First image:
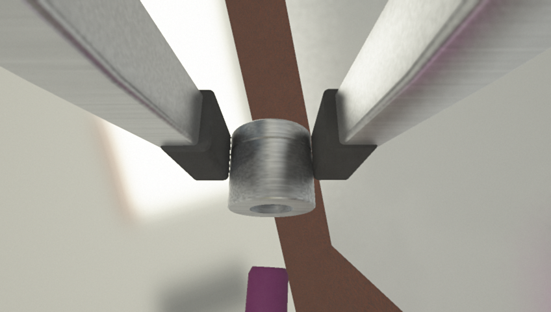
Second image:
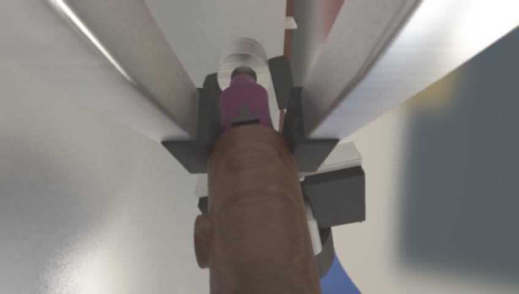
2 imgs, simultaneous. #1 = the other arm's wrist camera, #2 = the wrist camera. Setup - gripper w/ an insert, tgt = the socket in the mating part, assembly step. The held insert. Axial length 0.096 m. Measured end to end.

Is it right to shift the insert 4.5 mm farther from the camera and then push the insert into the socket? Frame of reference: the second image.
Not yet. Tilt the insert's tail end 4° left, pivoting on its tip. Then make that move, and push it straight in.
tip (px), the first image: (268,267)
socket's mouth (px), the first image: (271,209)
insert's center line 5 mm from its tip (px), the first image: (267,286)
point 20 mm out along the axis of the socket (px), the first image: (272,282)
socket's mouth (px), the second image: (243,78)
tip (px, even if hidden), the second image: (242,84)
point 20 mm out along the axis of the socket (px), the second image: (243,98)
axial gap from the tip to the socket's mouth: 16.1 mm
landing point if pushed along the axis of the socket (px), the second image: (243,70)
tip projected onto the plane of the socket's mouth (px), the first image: (268,212)
